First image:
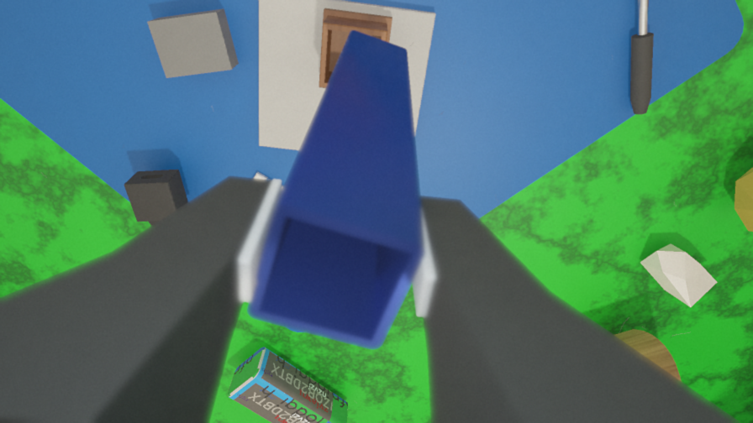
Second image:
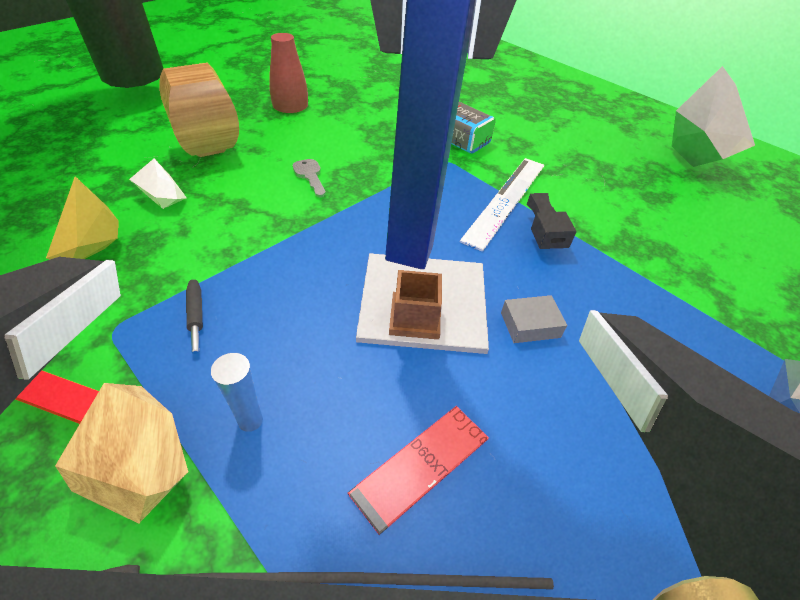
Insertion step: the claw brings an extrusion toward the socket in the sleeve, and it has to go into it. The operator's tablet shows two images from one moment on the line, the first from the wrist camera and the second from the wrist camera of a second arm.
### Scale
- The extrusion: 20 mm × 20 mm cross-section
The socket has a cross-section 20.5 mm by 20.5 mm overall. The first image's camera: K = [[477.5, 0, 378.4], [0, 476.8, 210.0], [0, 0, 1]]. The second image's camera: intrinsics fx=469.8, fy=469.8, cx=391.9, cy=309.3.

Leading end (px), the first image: (370, 68)
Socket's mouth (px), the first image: (352, 60)
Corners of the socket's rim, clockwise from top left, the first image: (327, 29), (381, 36), (375, 89), (324, 83)
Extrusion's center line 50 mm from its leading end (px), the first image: (361, 120)
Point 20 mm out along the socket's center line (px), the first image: (349, 72)
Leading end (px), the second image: (409, 252)
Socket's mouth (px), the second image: (419, 287)
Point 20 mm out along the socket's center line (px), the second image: (422, 260)
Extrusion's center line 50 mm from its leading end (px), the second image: (421, 160)
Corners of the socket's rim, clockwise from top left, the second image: (401, 272), (438, 275), (437, 302), (399, 299)
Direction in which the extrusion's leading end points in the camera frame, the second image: [-0.07, 0.67, 0.74]
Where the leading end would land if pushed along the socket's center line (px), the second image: (405, 291)
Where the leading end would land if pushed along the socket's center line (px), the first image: (371, 51)

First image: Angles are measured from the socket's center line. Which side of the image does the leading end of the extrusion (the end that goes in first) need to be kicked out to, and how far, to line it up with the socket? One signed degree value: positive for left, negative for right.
2°

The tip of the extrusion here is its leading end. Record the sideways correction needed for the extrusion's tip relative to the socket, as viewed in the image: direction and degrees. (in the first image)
Left, 2°

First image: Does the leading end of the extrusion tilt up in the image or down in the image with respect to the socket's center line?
Up

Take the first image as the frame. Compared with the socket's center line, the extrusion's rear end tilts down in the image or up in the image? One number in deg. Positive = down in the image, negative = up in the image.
2

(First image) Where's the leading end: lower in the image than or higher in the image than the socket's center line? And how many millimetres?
Higher, 3.4 mm

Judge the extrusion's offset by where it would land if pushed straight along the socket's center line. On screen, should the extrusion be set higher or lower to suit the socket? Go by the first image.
lower

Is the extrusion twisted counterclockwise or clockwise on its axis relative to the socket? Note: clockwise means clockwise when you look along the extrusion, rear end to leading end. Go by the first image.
Clockwise

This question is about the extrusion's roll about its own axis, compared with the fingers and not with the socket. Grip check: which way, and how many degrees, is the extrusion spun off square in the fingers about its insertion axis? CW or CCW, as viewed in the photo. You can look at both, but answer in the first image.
CW 12°

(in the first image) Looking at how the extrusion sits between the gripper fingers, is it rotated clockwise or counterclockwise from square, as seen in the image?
Clockwise

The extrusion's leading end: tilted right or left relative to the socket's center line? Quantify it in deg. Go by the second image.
Left, 1°

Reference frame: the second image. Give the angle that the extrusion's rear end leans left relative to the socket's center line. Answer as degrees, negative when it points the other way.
-1

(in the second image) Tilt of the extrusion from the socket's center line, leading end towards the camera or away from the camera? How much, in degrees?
Towards, 2°
